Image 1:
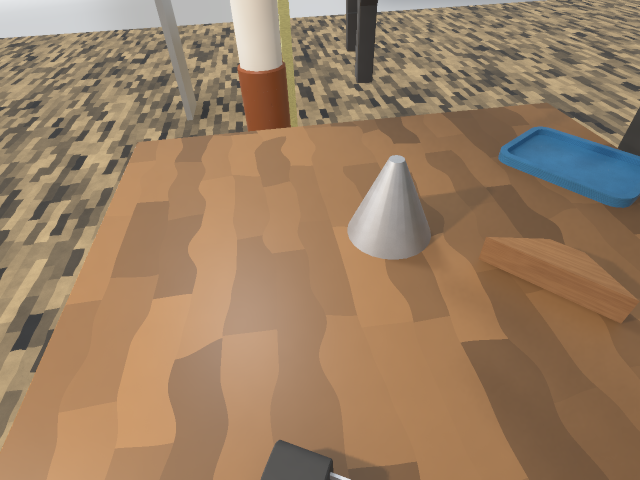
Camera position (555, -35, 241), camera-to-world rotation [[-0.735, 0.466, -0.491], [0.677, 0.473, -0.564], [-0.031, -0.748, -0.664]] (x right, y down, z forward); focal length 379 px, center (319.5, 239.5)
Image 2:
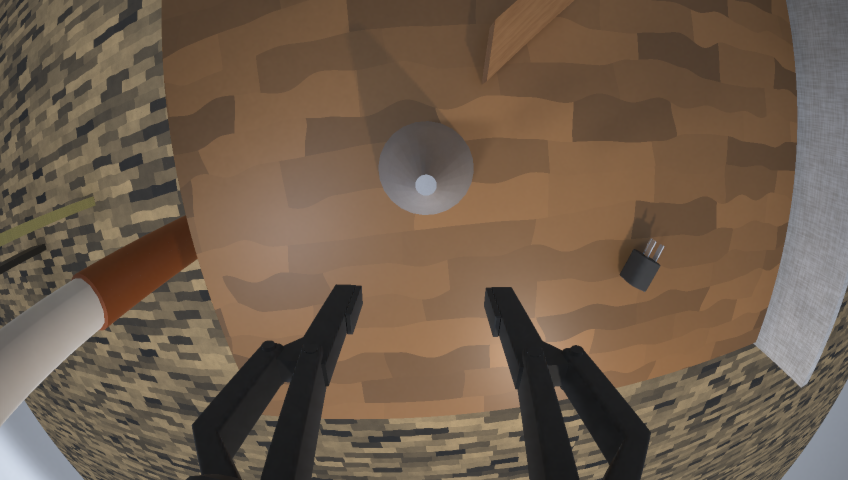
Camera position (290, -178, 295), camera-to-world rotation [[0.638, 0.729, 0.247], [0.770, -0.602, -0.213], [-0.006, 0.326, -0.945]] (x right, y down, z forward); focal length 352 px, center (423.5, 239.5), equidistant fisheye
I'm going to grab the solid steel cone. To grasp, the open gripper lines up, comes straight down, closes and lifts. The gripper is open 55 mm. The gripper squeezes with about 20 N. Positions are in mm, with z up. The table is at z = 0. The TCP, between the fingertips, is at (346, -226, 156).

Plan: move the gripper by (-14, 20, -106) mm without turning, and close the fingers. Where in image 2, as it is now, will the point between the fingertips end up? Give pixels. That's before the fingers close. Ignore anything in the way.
(434, 195)

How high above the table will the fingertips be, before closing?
50 mm

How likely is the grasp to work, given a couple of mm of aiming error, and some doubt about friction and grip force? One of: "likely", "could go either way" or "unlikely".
unlikely
